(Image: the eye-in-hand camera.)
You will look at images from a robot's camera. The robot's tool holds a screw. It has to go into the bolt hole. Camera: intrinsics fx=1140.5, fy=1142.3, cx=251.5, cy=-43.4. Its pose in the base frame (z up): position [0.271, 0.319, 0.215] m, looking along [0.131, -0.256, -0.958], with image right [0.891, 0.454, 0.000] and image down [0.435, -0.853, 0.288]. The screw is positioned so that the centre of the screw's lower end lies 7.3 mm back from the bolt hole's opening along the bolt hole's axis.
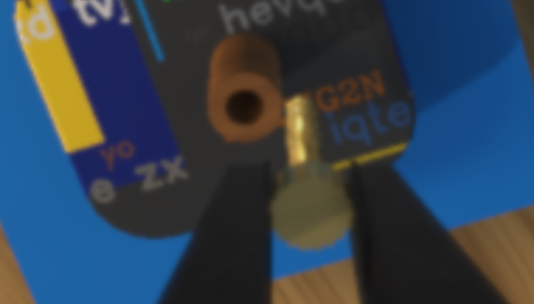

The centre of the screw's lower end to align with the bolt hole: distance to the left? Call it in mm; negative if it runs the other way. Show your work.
Tip at (300, 109), bolt hole at (244, 107)
Gap along the axis ≈ 7.3 mm
Pushed straight in, it lands at (298, 87)
Its miss has a component of 54.3 px to the right
Scale that way ≈ 7.17 px/mm
Offset = 54.3 / 7.17 = 7.6 mm
Answer: 7.6
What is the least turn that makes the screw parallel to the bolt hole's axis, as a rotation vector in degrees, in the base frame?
[-3, -2, 0]
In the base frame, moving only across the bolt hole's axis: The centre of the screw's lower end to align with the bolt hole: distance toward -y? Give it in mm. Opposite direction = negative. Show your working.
Move to the right ≈ -7.6 mm, along [0.87, 0.49, 0.00]
Move further from the camera ≈ 2.7 mm, along [0.49, -0.87, 0.00]
y: -7.6 × 0.49 + 2.7 × -0.87 = -6.1 mm
Answer: 6.1
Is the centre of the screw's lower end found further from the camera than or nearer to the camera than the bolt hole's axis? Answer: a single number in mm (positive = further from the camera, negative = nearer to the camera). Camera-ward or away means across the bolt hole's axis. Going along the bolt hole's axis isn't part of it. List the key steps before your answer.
Tip at (300, 109), bolt hole at (244, 107)
Gap along the axis ≈ 7.3 mm
Pushed straight in, it lands at (298, 87)
Its miss has a component of 17.7 px nearer to the camera
Scale that way ≈ 6.62 px/mm
Offset = 17.7 / 6.62 = 2.7 mm
Answer: -2.7
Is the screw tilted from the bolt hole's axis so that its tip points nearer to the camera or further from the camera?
nearer
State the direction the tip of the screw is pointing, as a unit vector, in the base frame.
[-0.04, 0.06, -1.00]
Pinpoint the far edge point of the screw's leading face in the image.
(301, 122)
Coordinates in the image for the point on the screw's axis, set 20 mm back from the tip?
(308, 191)
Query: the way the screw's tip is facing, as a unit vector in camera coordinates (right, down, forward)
[-0.01, -0.35, 0.94]
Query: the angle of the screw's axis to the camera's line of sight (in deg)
28°
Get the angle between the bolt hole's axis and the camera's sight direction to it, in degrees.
24°
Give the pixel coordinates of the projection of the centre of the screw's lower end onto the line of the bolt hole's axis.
(244, 130)
